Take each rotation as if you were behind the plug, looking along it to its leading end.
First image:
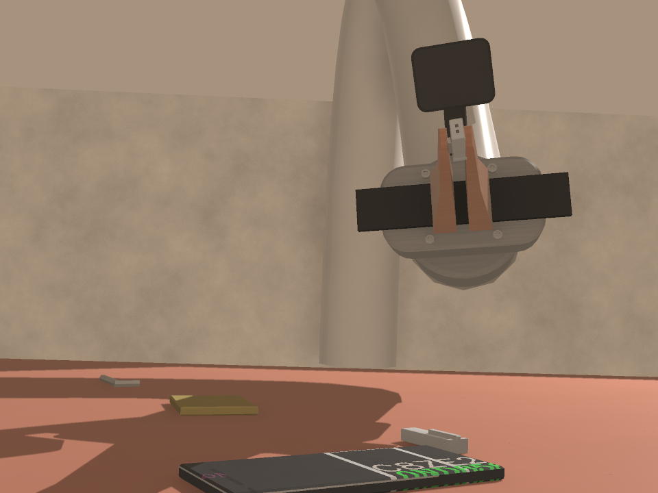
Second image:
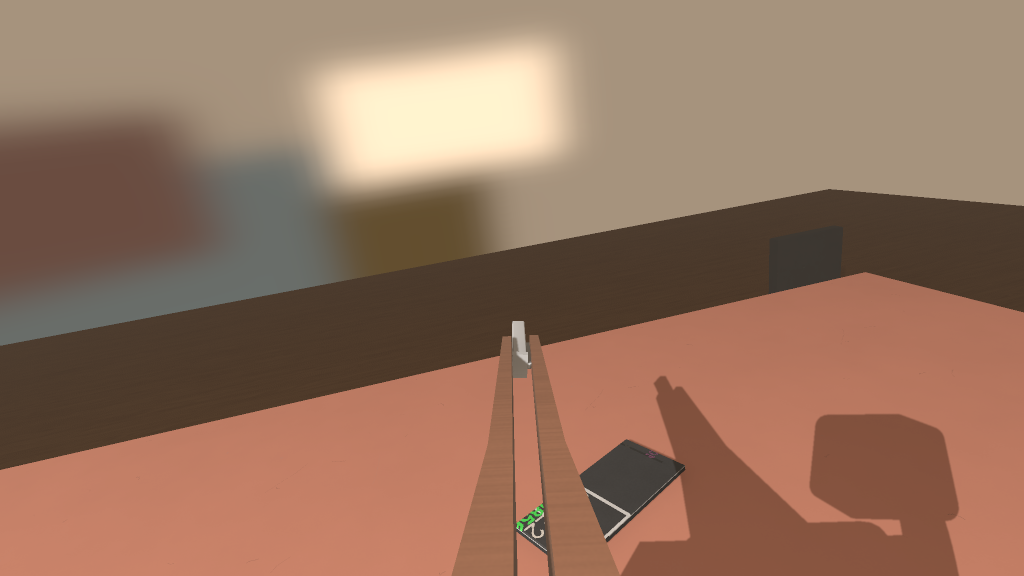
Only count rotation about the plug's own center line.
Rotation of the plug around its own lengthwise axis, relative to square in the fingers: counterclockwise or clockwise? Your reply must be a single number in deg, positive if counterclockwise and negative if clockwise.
-4
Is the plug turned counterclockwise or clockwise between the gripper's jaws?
Clockwise
